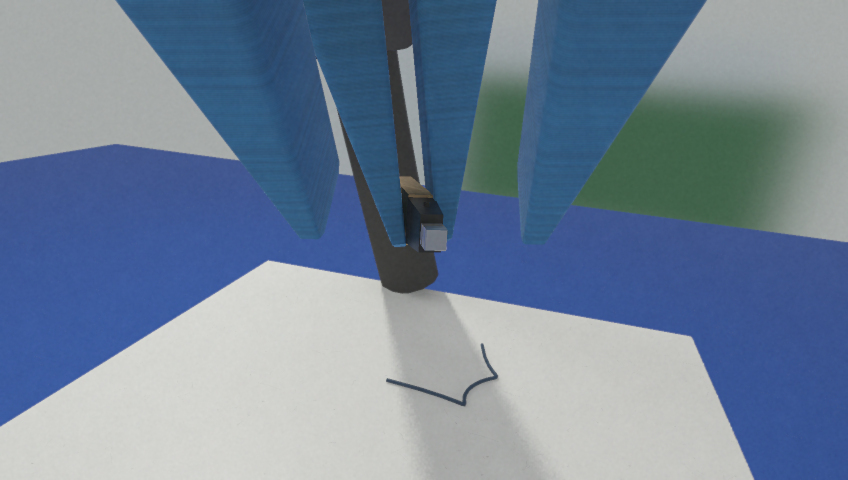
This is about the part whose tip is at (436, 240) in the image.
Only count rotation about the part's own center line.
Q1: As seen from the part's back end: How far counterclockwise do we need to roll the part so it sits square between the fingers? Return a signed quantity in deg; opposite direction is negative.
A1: -8
